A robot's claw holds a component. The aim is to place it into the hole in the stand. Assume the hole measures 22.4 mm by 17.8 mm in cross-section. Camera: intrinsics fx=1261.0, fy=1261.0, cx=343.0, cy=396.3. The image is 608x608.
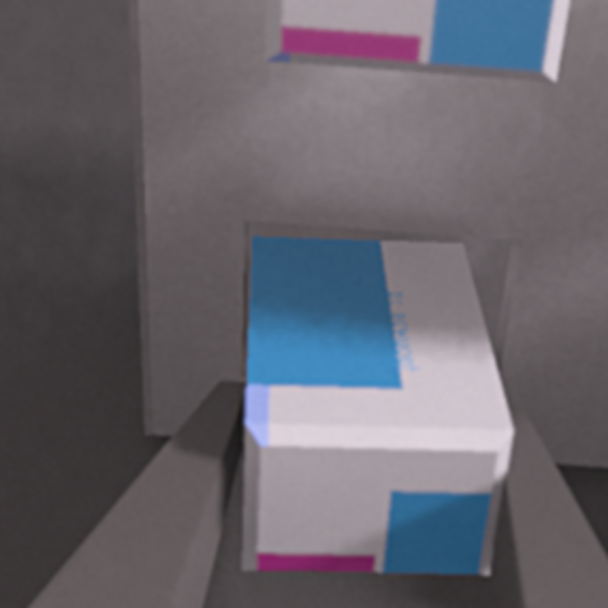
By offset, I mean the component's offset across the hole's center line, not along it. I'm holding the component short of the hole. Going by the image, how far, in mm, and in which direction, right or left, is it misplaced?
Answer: 1.9 mm, left
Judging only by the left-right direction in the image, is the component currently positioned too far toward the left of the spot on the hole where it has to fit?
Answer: Yes
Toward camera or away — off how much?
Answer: 3.6 mm toward the camera.
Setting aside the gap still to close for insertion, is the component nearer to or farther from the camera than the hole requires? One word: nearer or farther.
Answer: nearer
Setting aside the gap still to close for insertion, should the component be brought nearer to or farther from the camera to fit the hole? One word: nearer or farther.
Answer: farther
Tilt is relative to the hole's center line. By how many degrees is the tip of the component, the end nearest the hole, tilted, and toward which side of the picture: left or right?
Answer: 5° to the left
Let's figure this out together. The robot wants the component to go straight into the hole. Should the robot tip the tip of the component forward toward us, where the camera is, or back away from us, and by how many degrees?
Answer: Forward toward us, 2 degrees.
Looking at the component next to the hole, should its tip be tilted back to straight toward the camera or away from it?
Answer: Its tip should be tilted back toward the camera.
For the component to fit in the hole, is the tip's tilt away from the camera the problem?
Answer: Yes
